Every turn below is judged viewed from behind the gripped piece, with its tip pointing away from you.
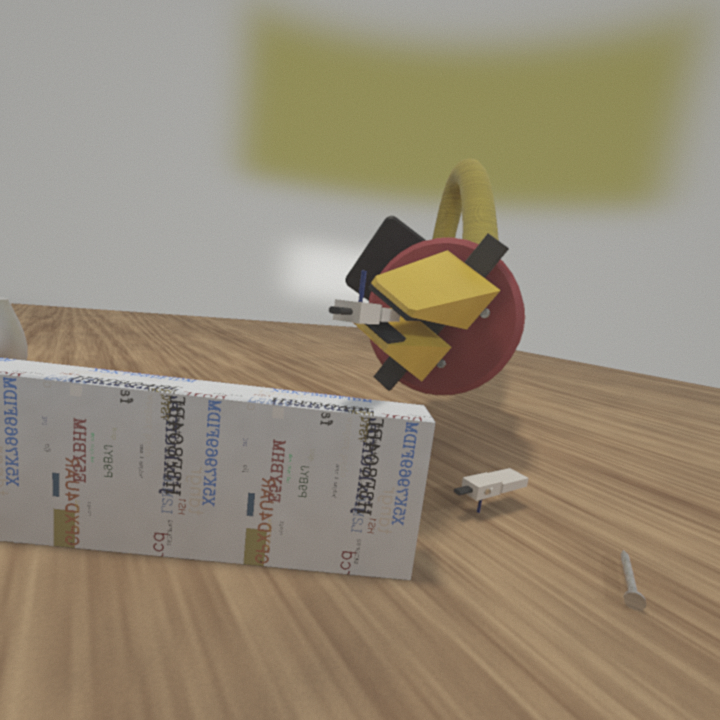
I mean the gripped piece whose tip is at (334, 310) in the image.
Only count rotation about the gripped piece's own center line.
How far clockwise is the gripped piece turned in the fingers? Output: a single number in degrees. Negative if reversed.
31
